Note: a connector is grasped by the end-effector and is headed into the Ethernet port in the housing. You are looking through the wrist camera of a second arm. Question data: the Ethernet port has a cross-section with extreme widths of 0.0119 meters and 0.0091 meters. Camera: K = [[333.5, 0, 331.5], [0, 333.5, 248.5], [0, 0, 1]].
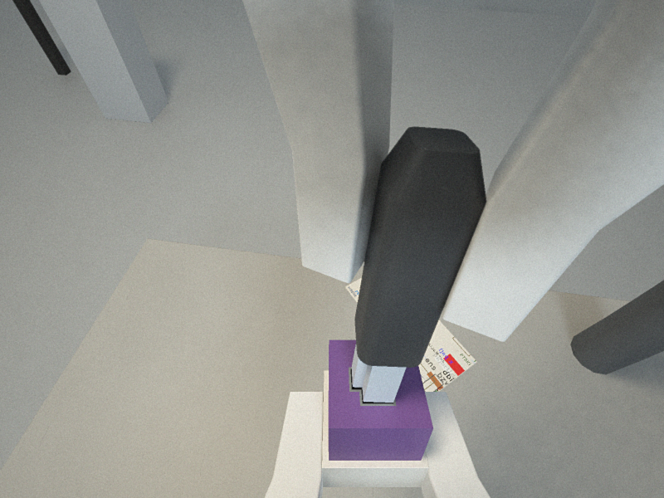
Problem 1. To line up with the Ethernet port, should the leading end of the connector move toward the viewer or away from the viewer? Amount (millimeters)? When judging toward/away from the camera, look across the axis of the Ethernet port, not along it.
0.0 mm
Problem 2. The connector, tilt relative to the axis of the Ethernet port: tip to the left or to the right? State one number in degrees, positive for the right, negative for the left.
-4
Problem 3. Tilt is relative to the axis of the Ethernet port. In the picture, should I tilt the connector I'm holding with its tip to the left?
No
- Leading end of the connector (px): (375, 378)
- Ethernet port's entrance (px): (375, 379)
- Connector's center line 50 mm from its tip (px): (428, 184)
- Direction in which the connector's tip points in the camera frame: [-0.07, 0.78, 0.62]
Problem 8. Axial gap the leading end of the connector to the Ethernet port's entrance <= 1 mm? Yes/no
Yes
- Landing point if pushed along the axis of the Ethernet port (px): (375, 379)
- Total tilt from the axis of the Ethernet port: 4 degrees
